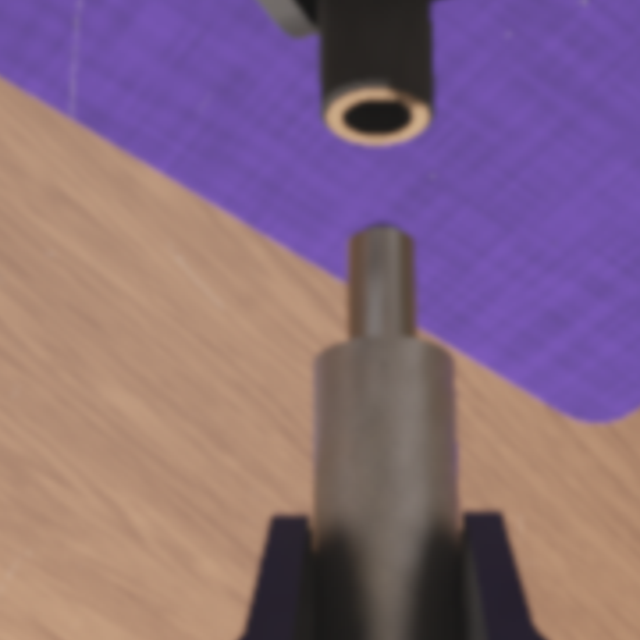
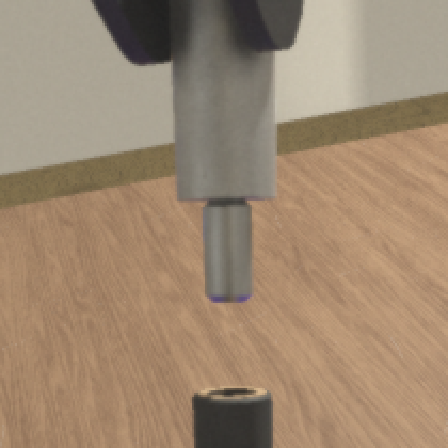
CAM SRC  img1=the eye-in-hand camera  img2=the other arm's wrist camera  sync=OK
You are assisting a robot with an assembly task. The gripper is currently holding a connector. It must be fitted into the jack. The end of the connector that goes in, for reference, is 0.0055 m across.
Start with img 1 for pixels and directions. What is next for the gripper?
It's lined up and straight, so push it straight in.
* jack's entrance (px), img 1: (377, 117)
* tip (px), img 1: (380, 234)
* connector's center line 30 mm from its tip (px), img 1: (388, 604)
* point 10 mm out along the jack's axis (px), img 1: (380, 230)
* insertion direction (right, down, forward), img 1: [-0.02, -0.97, 0.25]
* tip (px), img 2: (229, 301)
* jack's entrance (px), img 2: (232, 392)
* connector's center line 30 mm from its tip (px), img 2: (221, 6)
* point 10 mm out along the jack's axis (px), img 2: (229, 304)
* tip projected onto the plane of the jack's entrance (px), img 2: (231, 392)
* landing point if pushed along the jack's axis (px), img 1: (378, 117)
